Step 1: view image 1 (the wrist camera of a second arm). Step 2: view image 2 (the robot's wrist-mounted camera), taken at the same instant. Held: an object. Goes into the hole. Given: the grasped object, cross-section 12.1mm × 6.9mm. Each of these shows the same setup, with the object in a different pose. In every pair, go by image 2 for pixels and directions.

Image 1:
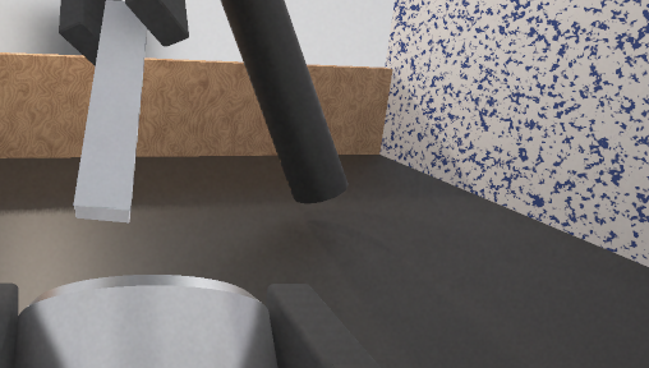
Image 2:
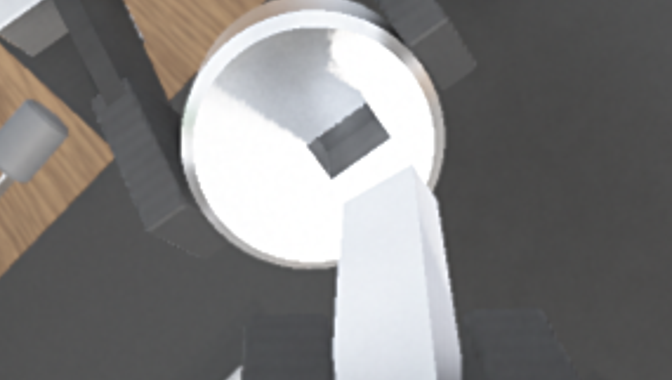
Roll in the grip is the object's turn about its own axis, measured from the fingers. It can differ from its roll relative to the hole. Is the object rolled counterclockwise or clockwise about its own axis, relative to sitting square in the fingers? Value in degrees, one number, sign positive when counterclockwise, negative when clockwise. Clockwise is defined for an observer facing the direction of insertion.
32

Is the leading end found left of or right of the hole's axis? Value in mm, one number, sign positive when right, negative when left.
3.7
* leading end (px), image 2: [389, 200]
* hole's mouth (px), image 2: [349, 142]

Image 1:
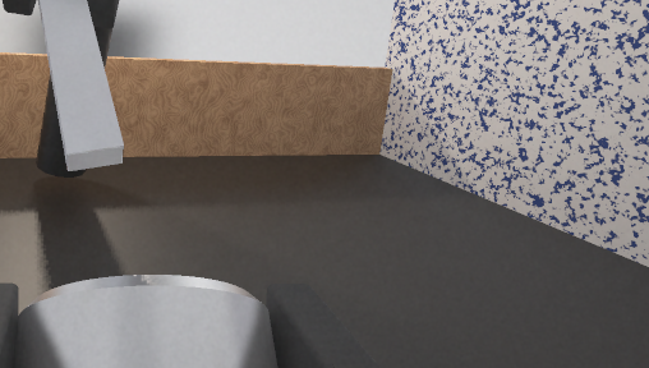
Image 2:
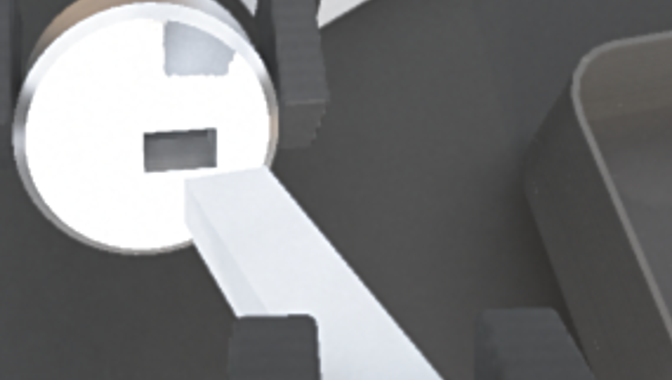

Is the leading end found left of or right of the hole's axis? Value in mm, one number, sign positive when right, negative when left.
4.7
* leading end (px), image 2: [223, 192]
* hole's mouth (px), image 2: [180, 150]

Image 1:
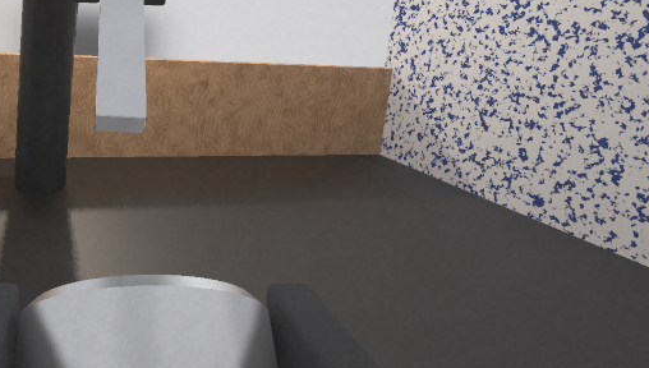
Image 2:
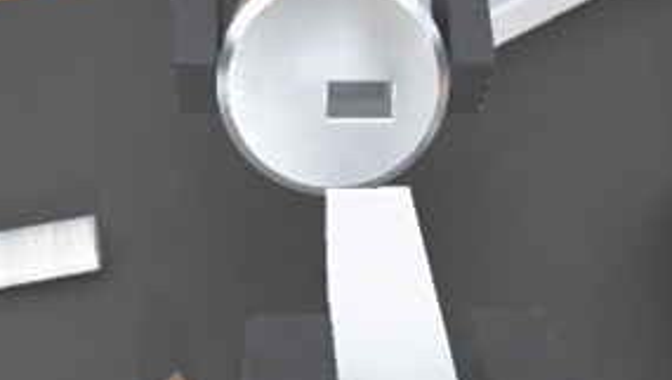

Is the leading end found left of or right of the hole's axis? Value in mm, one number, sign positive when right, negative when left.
-3.4
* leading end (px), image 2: [367, 210]
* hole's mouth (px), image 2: [360, 101]
